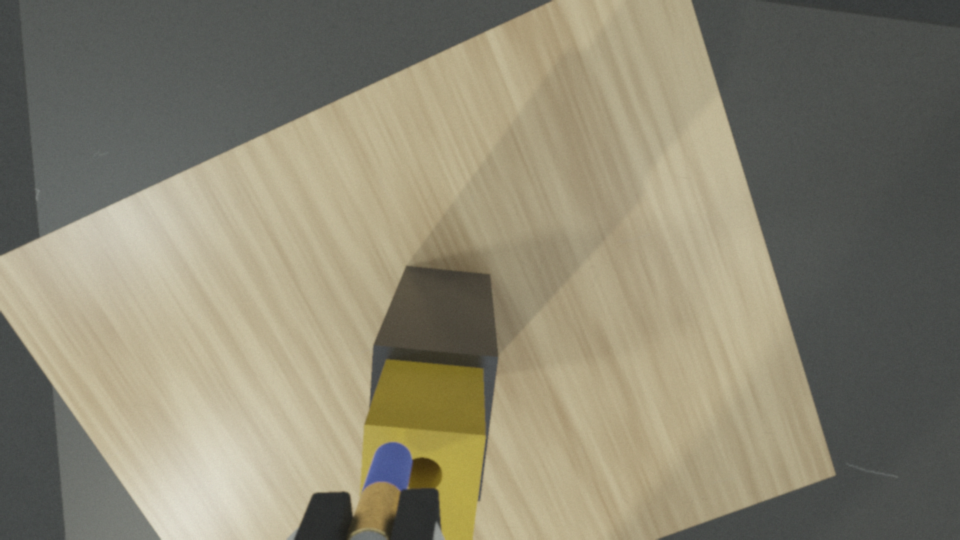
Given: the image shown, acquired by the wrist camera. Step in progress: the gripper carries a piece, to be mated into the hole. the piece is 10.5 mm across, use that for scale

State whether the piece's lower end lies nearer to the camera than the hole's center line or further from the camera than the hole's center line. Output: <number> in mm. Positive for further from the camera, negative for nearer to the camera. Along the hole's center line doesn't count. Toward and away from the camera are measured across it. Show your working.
Tip at (392, 459), hole at (422, 474)
Gap along the axis ≈ 8.6 mm
Pushed straight in, it lands at (396, 442)
Its miss has a component of 28.4 px nearer to the camera
Scale that way ≈ 3.01 px/mm
Offset = 28.4 / 3.01 = 9.4 mm
Final answer: -9.4
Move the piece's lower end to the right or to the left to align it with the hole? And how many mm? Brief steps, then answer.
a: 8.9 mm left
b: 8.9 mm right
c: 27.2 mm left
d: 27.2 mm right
Tip at (392, 459), hole at (422, 474)
Gap along the axis ≈ 8.6 mm
Pushed straight in, it lands at (396, 442)
Its miss has a component of 30.8 px to the left
Scale that way ≈ 3.46 px/mm
Offset = 30.8 / 3.46 = 8.9 mm
Final answer: b
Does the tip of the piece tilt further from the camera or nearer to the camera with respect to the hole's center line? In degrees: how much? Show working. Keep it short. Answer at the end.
If it were straight, the piece would be seen about 35° from end-on
It's seen about 25° from end-on
Its tail end leans 35 - 25 = 10° nearer to the camera, so its tip points further from the camera
Final answer: further, 10°
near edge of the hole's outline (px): (425, 457)
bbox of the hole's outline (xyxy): [402, 457, 442, 492]
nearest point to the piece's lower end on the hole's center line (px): (419, 493)
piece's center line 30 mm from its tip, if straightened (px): (375, 538)
